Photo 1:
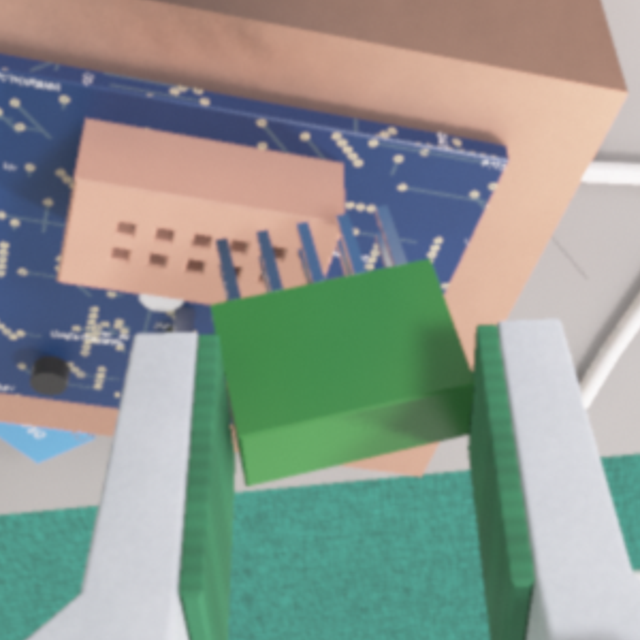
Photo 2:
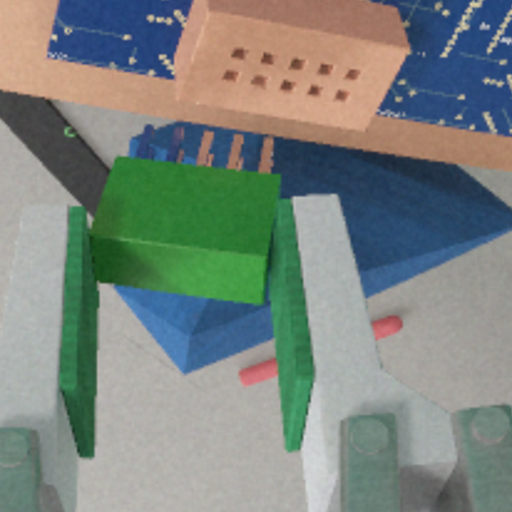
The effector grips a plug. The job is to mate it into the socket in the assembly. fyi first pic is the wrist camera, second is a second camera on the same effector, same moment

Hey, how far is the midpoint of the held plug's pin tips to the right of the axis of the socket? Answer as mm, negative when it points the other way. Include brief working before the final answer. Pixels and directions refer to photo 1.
Leading end at (303, 238), socket at (197, 254)
Gap along the axis ≈ 6.4 mm
Pushed straight in, it lands at (303, 202)
Its miss has a component of 102.7 px to the right
Scale that way ≈ 7.59 px/mm
Offset = 102.7 / 7.59 = 13.5 mm
Final answer: 13.5
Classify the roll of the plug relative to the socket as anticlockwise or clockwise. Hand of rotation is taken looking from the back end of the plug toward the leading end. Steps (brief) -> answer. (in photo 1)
Across its leading end, its midline runs from (217, 256) to (386, 221)
Matched to the socket, that would run from (218, 240) to (383, 237)
So it's rolled about 16° anticlockwise
Final answer: anticlockwise
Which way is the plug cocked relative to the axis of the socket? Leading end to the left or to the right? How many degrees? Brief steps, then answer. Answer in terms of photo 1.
Leading end at (303, 238)
20 mm back along its center line: (341, 372)
If it were straight, that would be at (302, 368)
The difference has a component of 39.0 px to the right
At about 8.72 px/mm, that's 39.0 / 8.72 = 4.5 mm
Its back end leans asin(4.5 / 20) = 13° that way, so its leading end points to the left
Final answer: 13° left
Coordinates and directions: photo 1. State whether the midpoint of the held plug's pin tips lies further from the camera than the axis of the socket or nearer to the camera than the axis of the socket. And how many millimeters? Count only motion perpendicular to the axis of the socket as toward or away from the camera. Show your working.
Photo 1: leading end at (303, 238), socket at (197, 254)
Photo 2: leading end at (209, 145), socket at (292, 76)
Let g be the gap along the axis, d the offset away from photo 1's camera, and s the offset to the right in photo 1
s ≈ 13.5 mm
In photo 1 it looks -2.9 mm out along the axis: 0.74 g + 0.67 d - 0.04 s = -2.9
In photo 2 it looks 9.2 mm out along the axis: 0.69 g - 0.7 d - 0.2 s = 9.2
Solving: g = 6.4 mm, d = -10.6 mm
Final answer: 10.6 mm nearer
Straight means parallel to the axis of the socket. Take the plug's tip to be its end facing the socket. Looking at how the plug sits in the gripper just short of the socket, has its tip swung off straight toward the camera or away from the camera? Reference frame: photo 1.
Its tip has swung 4° toward the camera.
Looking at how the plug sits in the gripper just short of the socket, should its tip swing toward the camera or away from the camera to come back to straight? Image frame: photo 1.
Its tip should swing 4° away from the camera.
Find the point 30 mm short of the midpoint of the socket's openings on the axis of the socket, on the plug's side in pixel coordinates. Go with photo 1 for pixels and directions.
(181, 446)
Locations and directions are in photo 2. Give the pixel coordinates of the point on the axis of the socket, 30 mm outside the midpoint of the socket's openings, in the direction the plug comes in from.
(316, 214)
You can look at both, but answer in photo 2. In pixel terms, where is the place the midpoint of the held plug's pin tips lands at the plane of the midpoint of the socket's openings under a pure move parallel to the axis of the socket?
(207, 119)
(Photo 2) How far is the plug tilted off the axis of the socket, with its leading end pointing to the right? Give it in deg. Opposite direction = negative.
12
